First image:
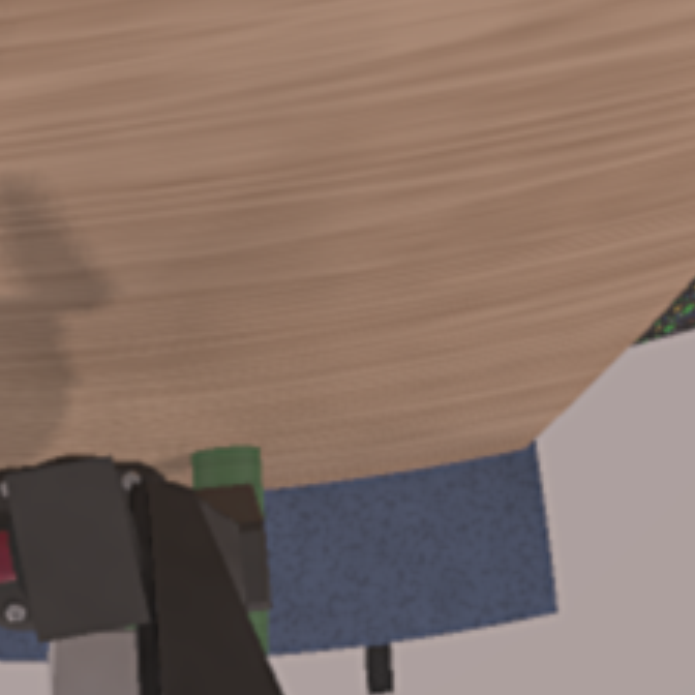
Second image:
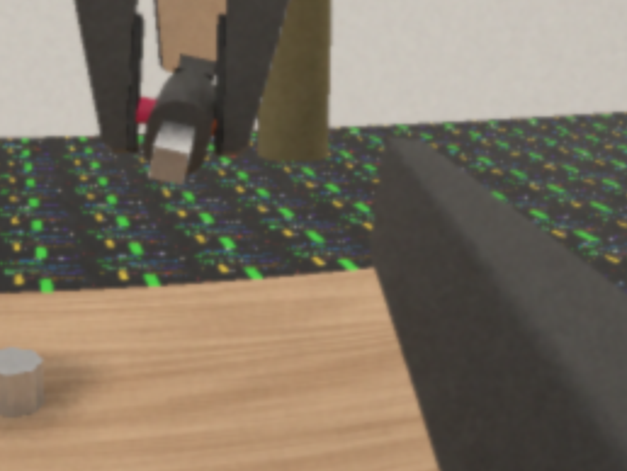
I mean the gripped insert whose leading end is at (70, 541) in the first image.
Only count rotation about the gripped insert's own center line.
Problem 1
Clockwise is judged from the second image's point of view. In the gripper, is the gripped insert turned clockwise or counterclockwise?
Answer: clockwise
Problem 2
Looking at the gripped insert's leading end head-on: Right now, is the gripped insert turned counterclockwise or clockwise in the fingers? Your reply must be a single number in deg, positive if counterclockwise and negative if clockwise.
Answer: -11
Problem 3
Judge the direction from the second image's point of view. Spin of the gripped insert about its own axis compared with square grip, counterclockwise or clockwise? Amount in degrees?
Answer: clockwise, 11°
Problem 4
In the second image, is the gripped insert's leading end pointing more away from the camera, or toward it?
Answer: toward
